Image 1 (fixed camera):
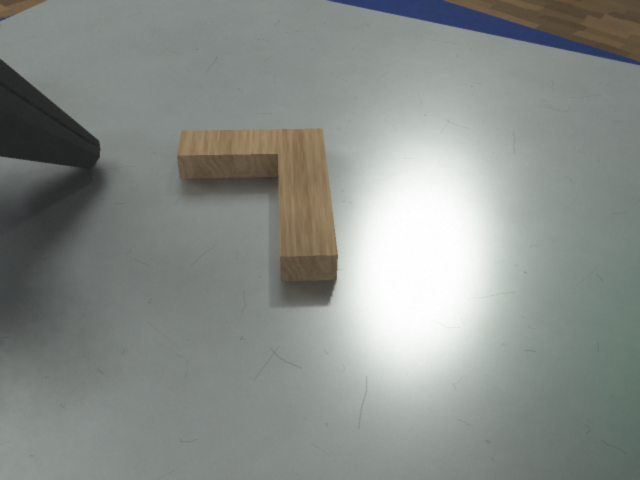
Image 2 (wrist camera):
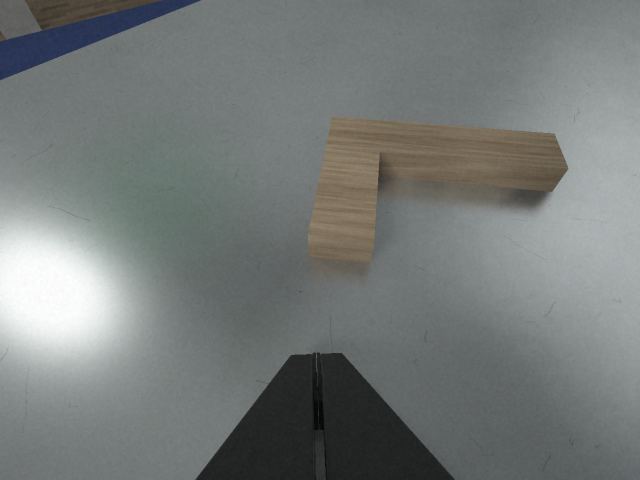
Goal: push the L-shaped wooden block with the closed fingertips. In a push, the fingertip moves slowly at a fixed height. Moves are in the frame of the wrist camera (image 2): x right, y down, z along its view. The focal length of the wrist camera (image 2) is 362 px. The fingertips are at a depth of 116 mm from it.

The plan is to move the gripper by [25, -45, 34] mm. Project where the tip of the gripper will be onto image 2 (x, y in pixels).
[377, 228]

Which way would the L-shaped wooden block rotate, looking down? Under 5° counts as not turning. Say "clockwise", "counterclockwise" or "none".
none
